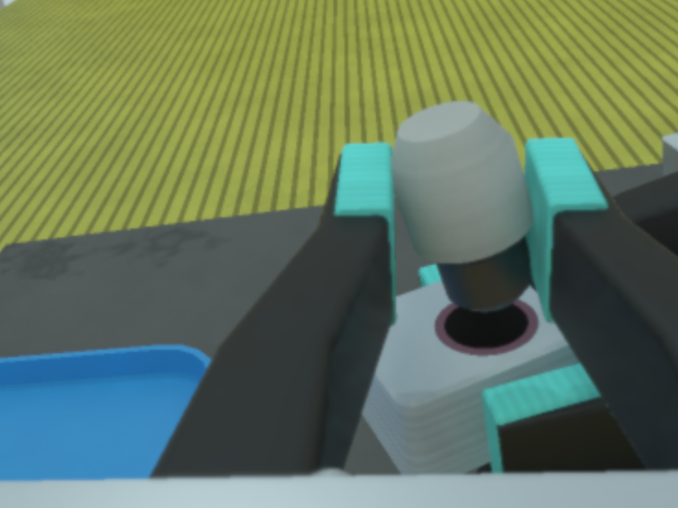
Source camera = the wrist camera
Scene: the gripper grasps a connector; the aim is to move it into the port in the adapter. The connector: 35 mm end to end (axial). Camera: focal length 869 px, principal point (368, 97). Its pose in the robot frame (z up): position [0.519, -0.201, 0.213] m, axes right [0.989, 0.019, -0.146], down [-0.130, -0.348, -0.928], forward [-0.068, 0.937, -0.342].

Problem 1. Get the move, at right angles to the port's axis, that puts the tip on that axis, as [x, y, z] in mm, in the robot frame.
[-1.2, 16.0, -0.1]
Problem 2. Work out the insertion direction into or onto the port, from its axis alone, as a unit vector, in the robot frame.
[-0.01, 0.00, -1.00]
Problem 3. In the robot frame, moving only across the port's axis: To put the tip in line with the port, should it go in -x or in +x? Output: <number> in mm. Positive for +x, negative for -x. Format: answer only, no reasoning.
-1.2
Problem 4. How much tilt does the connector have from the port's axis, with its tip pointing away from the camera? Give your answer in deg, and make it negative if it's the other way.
1
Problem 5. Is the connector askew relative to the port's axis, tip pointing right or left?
Right
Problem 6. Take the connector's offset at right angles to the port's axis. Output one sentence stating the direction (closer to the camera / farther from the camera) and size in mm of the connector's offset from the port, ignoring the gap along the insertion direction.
The connector is 15.9 mm closer to the camera.
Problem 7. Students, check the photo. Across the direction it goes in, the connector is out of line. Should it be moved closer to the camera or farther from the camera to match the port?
Farther
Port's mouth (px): (486, 323)
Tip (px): (493, 291)
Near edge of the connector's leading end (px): (495, 310)
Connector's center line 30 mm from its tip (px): (446, 147)
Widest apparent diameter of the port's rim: 84 px
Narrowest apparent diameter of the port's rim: 50 px
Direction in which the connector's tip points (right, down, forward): [0.31, 0.89, 0.33]
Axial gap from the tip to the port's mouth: 17.9 mm
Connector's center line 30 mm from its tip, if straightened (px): (478, 140)
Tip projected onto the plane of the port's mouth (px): (501, 372)
